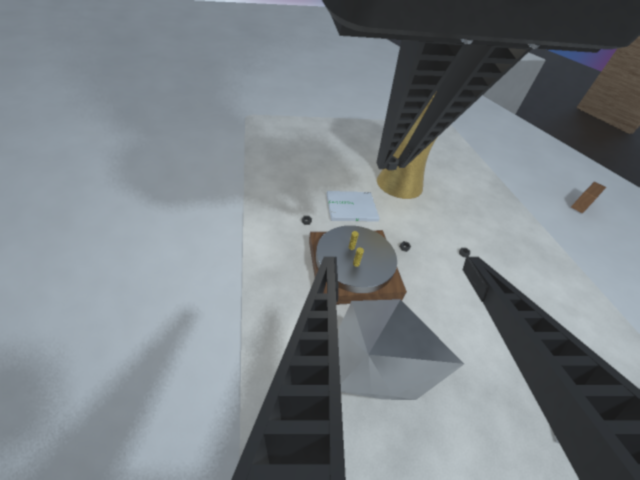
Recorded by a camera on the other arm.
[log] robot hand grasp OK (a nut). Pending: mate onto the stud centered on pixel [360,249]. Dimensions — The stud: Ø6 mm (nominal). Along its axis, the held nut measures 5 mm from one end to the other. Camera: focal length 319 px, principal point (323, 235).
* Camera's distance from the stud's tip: 26.2 cm
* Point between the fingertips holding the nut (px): (390, 165)
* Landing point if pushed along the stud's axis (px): (366, 240)

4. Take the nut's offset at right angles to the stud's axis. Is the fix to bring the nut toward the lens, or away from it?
Toward the lens, 12.4 mm.

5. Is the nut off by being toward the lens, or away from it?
Away from the lens, 12.4 mm.
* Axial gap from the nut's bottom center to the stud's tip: 73.4 mm
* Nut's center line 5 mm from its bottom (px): (391, 160)
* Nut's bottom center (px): (389, 166)

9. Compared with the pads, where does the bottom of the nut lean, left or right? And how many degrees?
Can't tell exactly from this view: probably between 22° left and 13° right. A closer look or another angle would help.
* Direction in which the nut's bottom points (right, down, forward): [-0.05, 0.69, 0.72]
